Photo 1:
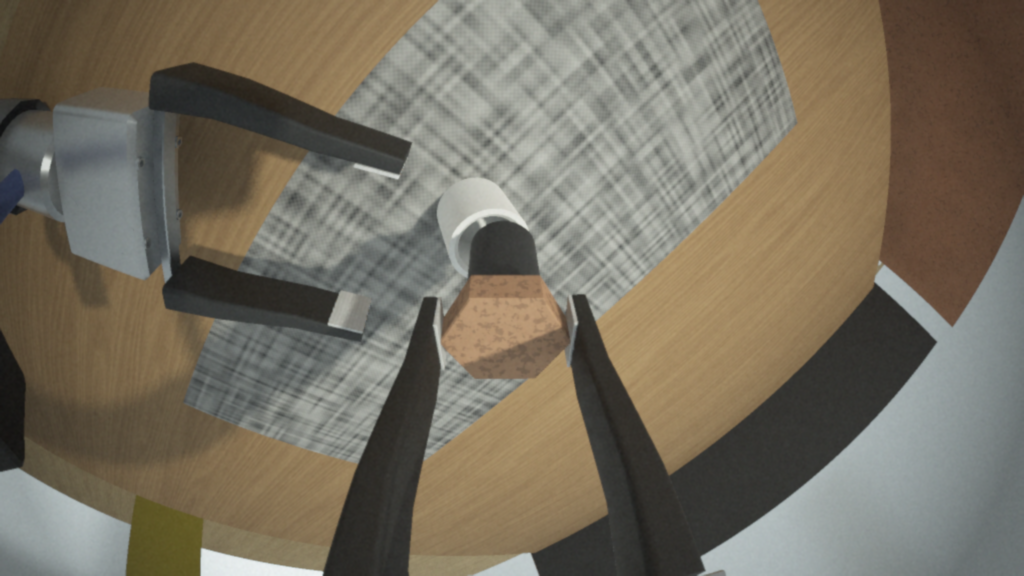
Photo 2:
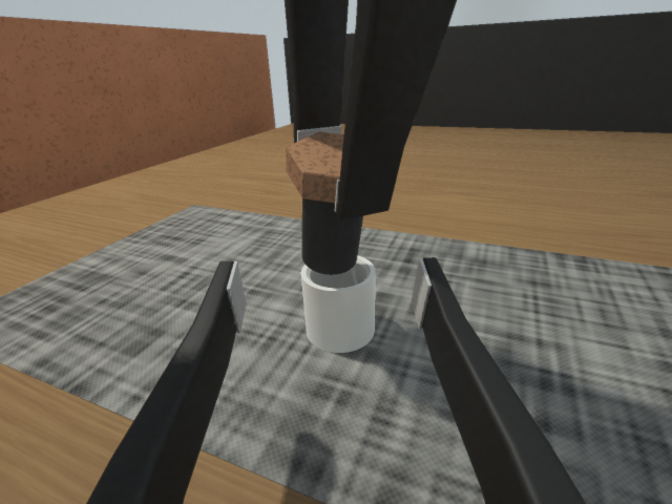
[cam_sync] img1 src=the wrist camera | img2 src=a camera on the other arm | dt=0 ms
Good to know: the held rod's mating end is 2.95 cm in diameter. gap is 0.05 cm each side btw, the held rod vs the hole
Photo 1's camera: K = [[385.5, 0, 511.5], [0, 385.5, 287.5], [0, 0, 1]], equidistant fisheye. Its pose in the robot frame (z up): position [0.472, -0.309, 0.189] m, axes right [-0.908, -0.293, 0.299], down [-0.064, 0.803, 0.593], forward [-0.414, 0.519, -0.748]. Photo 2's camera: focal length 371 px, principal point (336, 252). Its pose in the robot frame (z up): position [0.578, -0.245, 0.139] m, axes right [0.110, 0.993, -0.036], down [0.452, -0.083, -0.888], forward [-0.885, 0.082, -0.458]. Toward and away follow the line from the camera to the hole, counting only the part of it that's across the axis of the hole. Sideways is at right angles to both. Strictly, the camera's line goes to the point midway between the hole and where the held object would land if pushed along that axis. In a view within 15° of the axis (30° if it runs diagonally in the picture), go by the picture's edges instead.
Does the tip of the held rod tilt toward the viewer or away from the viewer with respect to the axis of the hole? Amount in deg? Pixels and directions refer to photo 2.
away, 14°
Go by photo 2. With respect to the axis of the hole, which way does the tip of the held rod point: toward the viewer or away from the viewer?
away
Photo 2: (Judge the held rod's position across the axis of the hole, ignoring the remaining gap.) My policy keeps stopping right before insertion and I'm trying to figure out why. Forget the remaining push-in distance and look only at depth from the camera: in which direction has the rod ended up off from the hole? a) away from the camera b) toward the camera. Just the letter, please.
a
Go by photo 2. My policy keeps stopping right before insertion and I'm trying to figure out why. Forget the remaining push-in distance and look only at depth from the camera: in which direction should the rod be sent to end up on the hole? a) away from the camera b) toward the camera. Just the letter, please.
b
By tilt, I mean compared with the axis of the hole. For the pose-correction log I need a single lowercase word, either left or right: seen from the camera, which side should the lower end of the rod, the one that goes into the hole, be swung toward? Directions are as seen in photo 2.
right
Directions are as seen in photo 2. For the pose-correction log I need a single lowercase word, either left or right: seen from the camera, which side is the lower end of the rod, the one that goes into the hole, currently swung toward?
left
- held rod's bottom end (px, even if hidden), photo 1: (503, 247)
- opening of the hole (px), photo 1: (490, 246)
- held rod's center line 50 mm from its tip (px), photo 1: (505, 322)
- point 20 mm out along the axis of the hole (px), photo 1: (502, 270)
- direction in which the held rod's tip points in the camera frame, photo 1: [-0.03, -0.62, 0.79]
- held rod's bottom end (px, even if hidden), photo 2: (329, 257)
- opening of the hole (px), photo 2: (338, 270)
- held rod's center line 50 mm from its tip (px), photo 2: (336, 174)
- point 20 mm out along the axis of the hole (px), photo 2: (336, 236)
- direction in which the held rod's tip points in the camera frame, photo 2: [-0.07, 0.75, 0.66]
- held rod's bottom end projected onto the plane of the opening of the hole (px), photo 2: (329, 268)
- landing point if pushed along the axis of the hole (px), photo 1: (499, 240)
